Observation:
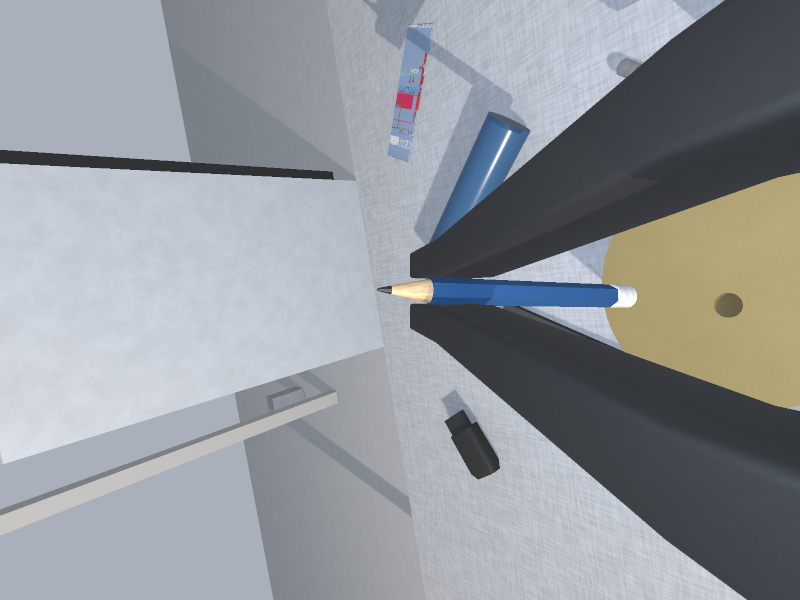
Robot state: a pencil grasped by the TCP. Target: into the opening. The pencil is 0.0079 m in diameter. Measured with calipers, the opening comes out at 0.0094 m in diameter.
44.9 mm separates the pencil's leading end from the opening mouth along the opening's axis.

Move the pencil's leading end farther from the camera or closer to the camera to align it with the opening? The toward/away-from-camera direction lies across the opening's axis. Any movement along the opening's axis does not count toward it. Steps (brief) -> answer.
Leading end at (628, 296), opening at (727, 305)
Gap along the axis ≈ 44.9 mm
Pushed straight in, it lands at (710, 296)
Its miss has a component of 17.3 px farther from the camera
Scale that way ≈ 2.99 px/mm
Offset = 17.3 / 2.99 = 5.8 mm
=> Closer
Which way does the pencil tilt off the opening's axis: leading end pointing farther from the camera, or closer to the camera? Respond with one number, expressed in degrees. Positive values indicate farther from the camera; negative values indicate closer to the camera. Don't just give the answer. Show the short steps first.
If it were straight, the pencil would be seen about 38° from end-on
It's seen about 39° from end-on
Its rear end leans 39 - 38 = 1° farther from the camera, so its leading end points closer to the camera
=> -1
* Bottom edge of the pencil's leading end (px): (628, 304)
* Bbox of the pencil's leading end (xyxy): [621, 288, 636, 304]
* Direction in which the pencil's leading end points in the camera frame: [0.94, 0.02, 0.34]
